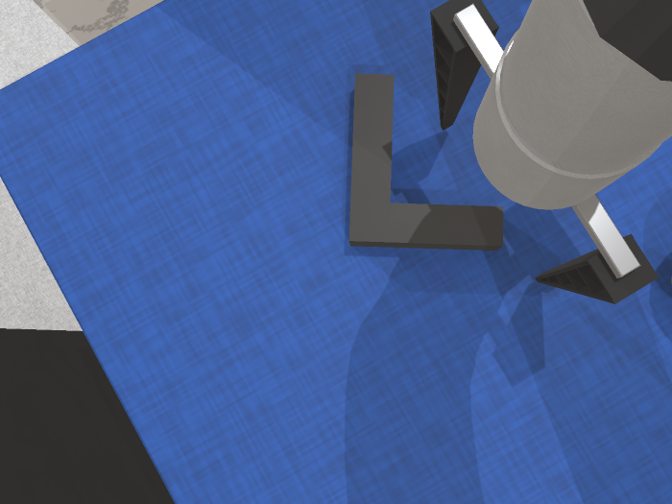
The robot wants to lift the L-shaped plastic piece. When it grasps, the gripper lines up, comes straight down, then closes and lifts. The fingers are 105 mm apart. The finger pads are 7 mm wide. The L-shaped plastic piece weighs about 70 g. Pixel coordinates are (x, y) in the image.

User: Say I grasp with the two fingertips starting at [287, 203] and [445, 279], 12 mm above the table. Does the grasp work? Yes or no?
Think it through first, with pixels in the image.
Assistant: Way in: clear.
The fingers overlap it by 8 mm from their tips.
They meet a corner or a slope.
That's too steep for friction to hold.
Answer: No
